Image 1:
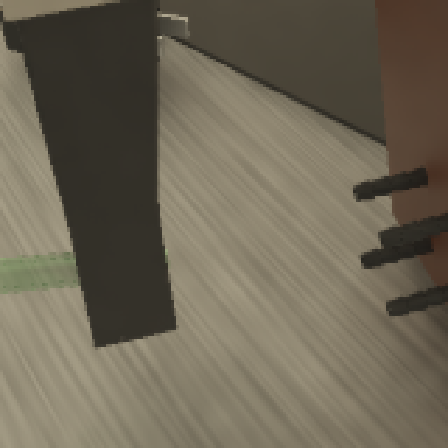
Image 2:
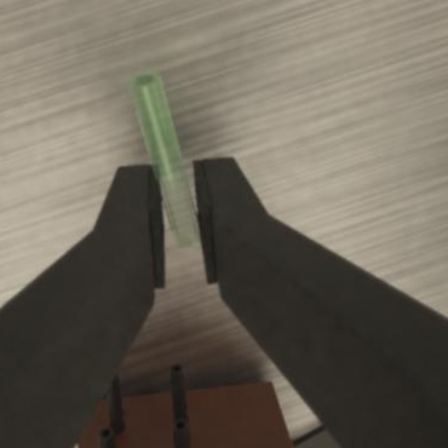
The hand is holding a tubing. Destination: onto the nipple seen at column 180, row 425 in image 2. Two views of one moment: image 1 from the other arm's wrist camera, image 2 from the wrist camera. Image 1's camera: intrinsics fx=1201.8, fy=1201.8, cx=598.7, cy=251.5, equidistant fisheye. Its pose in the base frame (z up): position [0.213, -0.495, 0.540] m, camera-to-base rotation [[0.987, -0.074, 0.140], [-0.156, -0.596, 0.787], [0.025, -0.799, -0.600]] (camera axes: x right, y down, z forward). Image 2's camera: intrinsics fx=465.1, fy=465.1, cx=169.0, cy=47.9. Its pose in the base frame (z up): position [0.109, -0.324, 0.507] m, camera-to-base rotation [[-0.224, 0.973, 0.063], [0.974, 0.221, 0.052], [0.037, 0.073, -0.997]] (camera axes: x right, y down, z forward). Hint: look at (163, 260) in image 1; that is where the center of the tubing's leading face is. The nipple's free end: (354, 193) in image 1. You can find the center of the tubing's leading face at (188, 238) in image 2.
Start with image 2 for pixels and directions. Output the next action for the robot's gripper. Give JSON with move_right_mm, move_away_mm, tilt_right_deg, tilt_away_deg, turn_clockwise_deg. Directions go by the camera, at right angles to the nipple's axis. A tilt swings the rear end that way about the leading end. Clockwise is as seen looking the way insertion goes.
{"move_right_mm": -5.4, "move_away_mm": -8.0, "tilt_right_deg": 9, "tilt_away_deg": 18, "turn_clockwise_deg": 0}
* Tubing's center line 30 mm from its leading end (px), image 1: (19, 274)
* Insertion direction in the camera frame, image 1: [0.89, -0.25, 0.37]
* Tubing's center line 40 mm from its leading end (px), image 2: (147, 93)
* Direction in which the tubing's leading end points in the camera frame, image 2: [0.22, 0.90, 0.38]
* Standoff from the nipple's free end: 39.5 mm
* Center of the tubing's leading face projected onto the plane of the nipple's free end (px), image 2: (201, 394)
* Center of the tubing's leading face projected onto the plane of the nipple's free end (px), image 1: (350, 212)

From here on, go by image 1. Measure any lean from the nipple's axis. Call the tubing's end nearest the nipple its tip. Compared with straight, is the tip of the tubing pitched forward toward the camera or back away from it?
The tip is pitched back away from the camera.

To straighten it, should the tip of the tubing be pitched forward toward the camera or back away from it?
The tip should be pitched forward toward the camera.

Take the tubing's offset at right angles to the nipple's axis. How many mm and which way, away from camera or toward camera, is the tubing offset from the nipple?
9.1 mm away from the camera.

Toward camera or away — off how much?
9.1 mm away from the camera.
